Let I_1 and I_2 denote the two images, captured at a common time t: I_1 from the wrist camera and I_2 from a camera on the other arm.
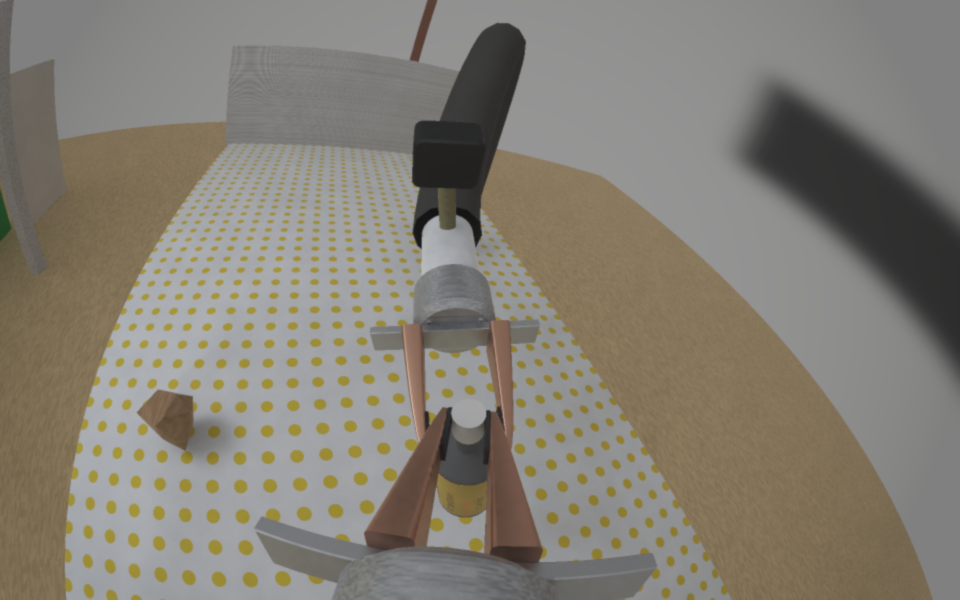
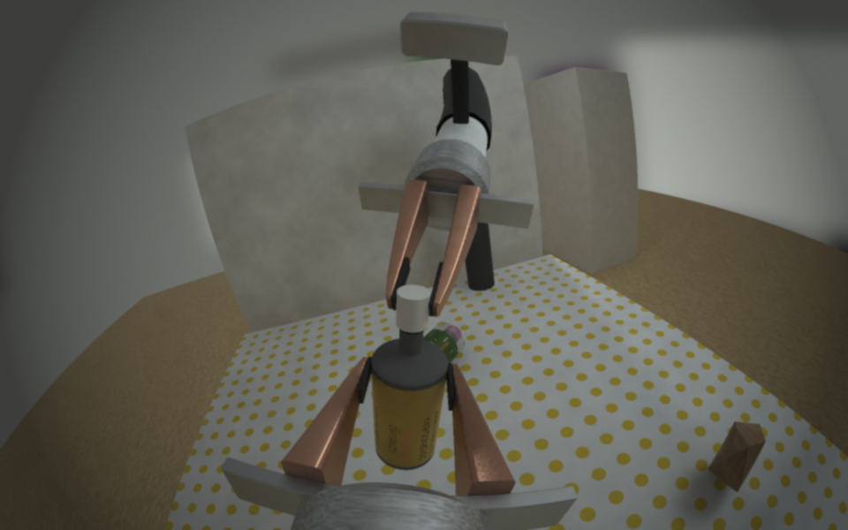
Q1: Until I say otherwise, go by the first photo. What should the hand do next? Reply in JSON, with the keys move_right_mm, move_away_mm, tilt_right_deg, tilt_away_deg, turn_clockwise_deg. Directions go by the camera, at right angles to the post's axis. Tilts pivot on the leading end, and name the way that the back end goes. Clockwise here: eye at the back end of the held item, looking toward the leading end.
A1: {"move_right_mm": 0.0, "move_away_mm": -0.2, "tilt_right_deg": 0, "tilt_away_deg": 0, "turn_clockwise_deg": 0}
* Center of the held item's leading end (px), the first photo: (468, 430)
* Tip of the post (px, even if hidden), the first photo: (467, 433)
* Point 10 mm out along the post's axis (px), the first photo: (468, 423)
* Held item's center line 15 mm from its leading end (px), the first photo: (468, 414)
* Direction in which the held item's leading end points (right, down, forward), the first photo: [-0.05, 0.75, 0.66]
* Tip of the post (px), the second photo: (411, 328)
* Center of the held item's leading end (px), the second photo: (411, 324)
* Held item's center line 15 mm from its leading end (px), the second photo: (413, 295)
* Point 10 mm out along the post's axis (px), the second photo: (412, 309)
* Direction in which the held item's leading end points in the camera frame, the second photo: [-0.07, 0.93, 0.36]
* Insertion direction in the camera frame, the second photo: [-0.07, 0.93, 0.36]
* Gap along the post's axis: 2.5 mm
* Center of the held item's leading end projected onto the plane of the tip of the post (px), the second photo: (411, 328)
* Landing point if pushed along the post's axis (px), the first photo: (468, 432)
